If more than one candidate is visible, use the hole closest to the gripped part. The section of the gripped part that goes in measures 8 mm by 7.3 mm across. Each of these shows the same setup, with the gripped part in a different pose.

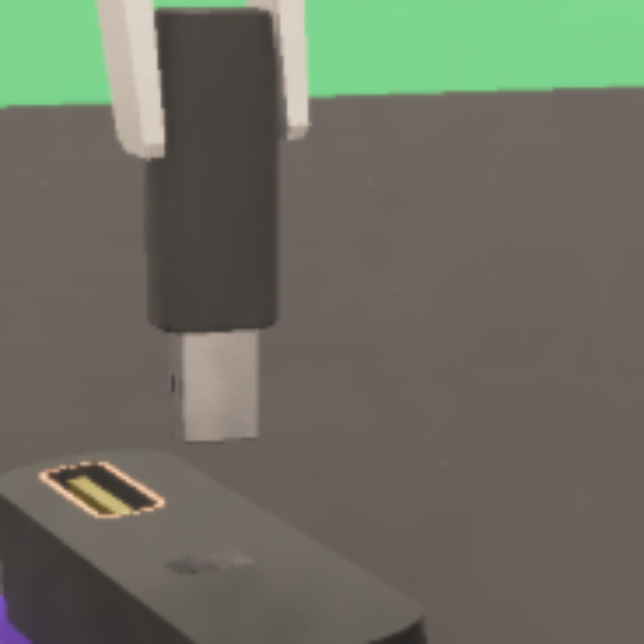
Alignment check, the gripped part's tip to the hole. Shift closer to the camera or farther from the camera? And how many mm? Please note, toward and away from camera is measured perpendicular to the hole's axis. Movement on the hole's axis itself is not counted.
7 mm closer

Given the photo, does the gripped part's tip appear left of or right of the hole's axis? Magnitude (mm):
2 mm right

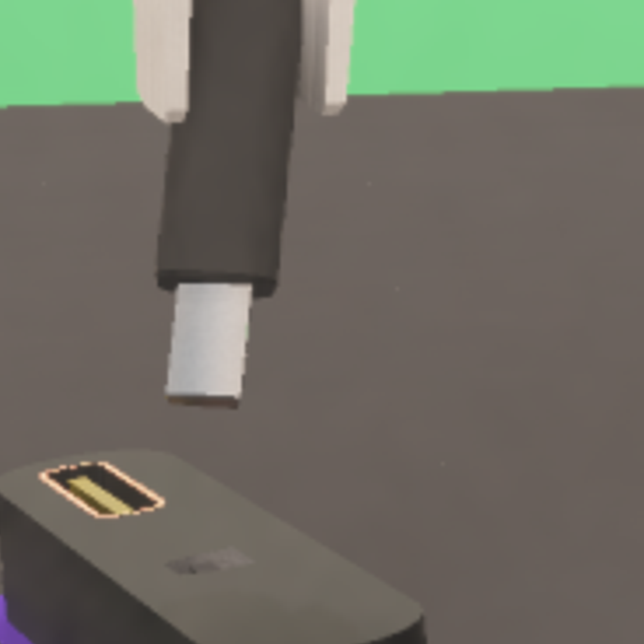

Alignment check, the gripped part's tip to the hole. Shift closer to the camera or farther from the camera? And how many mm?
4 mm farther

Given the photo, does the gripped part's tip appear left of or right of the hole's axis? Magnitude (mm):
1 mm right

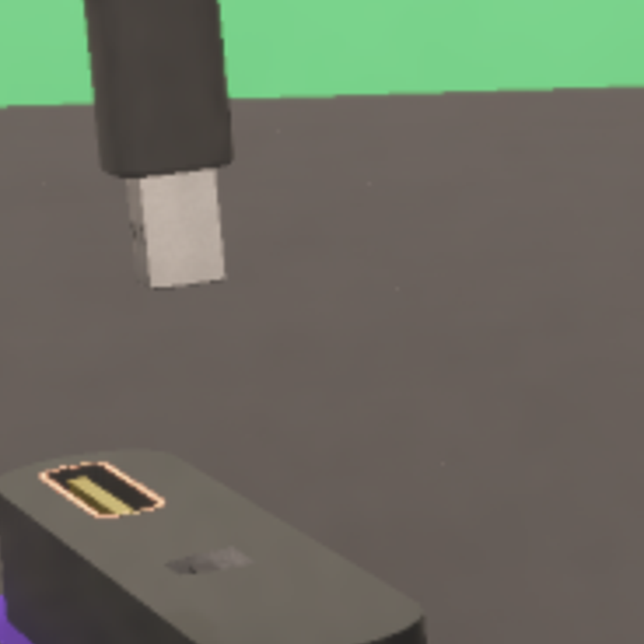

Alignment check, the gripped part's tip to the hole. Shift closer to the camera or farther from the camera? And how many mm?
0 mm

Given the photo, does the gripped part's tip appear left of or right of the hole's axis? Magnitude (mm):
0 mm

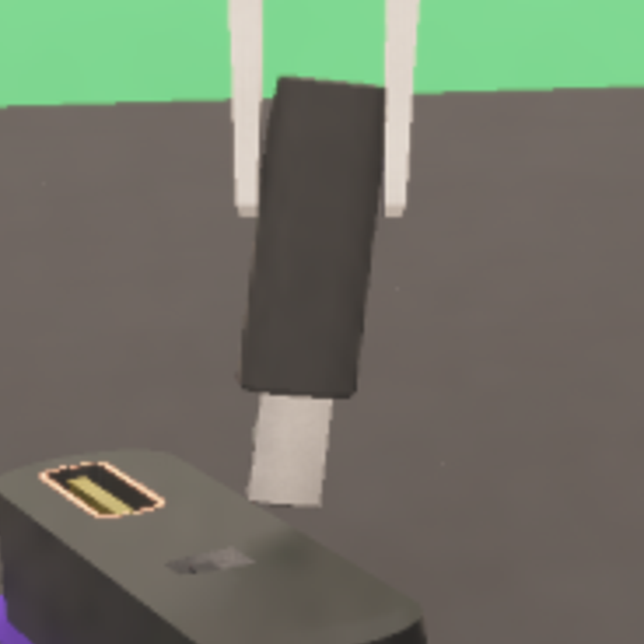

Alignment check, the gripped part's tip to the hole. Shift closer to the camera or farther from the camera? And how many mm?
8 mm closer

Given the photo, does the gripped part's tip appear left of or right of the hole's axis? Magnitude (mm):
8 mm right

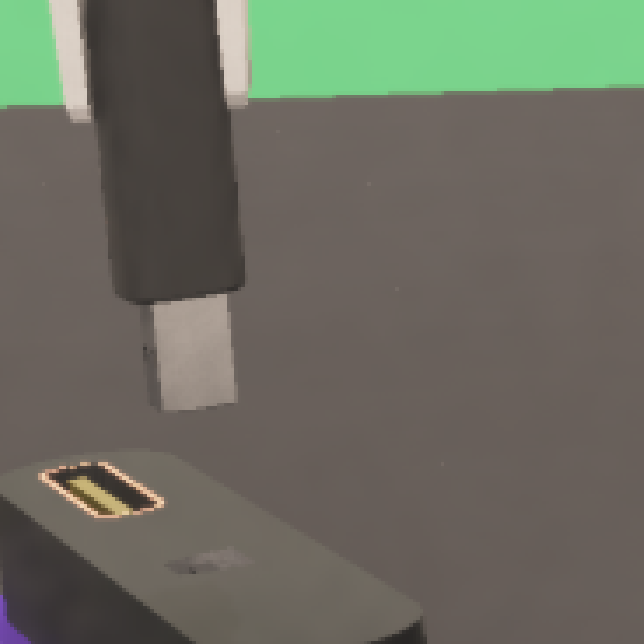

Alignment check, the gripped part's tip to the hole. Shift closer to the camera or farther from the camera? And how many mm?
0 mm

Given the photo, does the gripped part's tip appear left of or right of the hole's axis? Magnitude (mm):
0 mm

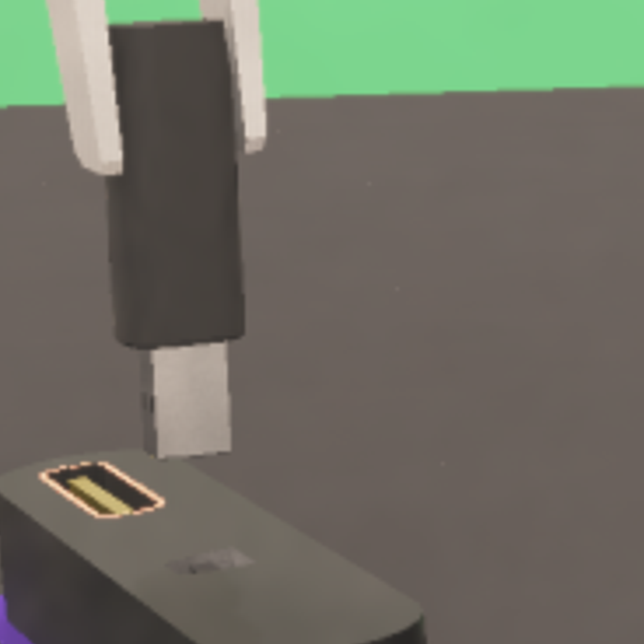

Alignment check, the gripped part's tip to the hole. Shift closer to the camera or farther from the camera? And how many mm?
4 mm closer

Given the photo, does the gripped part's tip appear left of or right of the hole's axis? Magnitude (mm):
1 mm left

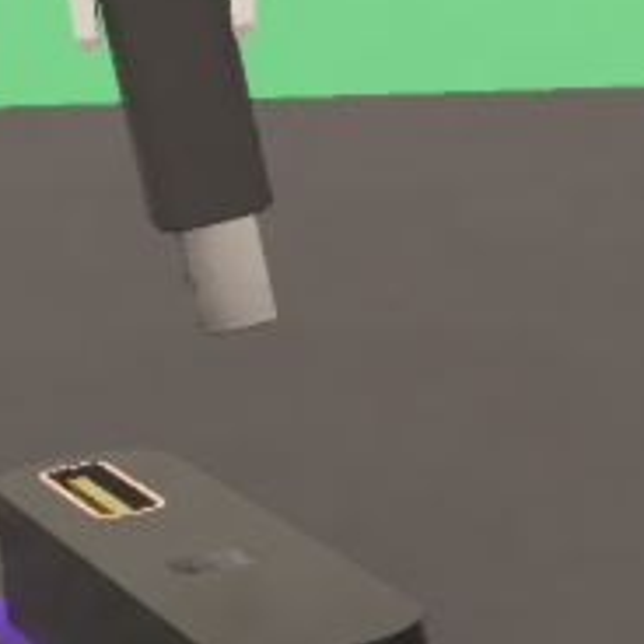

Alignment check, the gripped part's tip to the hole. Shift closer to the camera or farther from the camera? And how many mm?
7 mm closer

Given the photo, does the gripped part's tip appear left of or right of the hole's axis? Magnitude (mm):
5 mm right

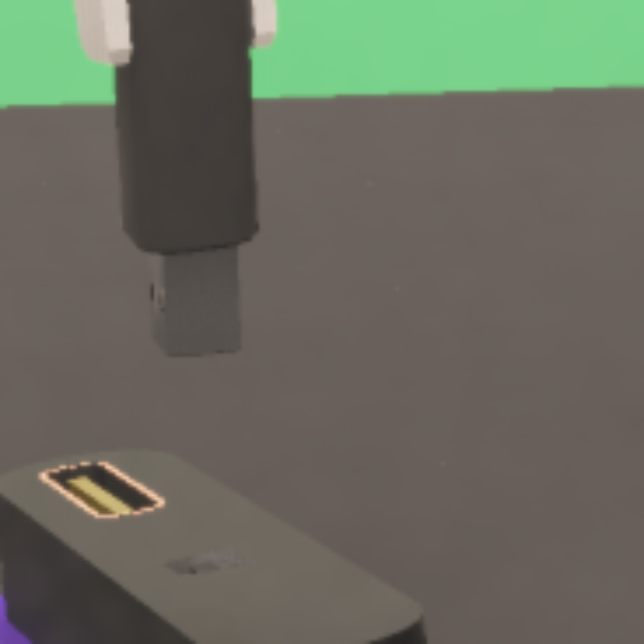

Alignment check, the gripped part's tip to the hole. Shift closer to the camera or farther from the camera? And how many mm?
4 mm farther

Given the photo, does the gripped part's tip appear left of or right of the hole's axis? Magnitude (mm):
1 mm right
